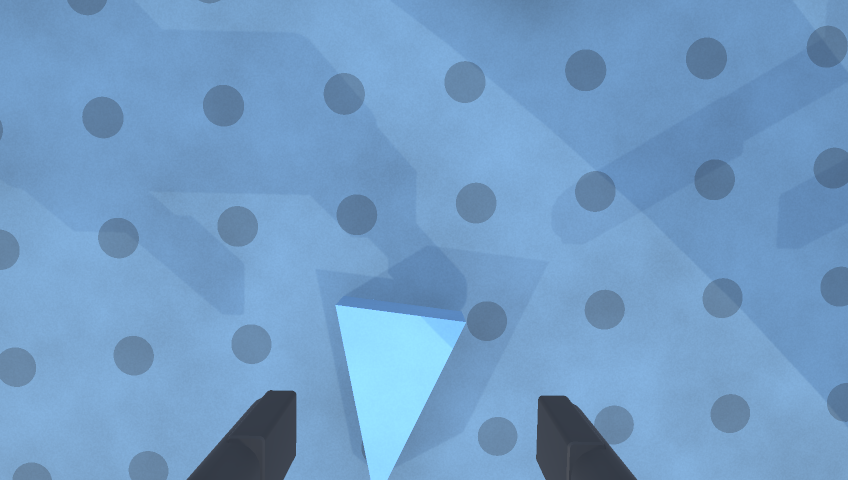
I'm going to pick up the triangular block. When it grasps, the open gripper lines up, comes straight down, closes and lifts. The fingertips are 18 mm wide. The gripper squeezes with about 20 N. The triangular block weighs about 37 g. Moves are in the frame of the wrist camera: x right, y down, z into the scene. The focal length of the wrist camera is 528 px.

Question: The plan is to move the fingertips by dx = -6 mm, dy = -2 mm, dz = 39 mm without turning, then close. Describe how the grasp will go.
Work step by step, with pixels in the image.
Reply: Open fingertips: [305, 382] and [499, 386]
Their height above the table: 24 mm
Way in: clear.
Between the pads: nothing. They close 2 mm short of it.
Answer: The fingers miss it, and close on air.

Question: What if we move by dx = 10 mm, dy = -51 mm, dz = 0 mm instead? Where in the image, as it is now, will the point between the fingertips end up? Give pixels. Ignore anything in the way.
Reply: [450, 260]

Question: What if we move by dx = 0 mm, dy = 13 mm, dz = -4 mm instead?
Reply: [415, 472]

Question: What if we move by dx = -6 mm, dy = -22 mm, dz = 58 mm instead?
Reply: [404, 324]
